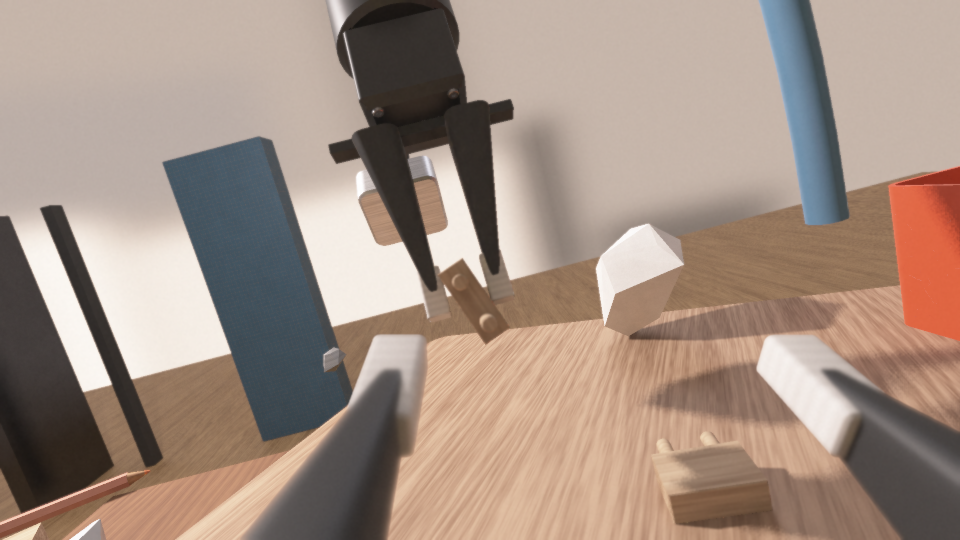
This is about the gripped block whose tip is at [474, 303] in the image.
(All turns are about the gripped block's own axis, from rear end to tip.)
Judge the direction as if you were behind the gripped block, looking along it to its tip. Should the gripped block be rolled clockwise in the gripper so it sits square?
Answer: no
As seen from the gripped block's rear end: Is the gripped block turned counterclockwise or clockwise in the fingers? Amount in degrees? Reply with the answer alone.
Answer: 19 degrees clockwise
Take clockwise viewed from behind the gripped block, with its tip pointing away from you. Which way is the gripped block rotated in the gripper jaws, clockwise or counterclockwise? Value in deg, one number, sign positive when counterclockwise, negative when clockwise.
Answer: -19
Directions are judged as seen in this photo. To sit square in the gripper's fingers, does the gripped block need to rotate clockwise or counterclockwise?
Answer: clockwise
